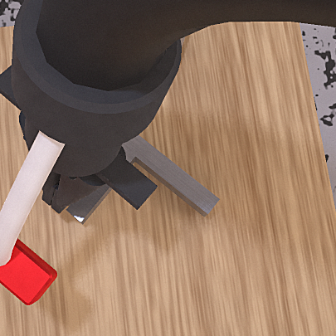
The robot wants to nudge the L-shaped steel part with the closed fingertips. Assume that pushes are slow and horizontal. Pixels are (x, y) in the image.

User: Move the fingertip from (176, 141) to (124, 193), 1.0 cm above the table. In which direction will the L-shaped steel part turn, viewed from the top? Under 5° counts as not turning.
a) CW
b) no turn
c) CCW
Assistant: b
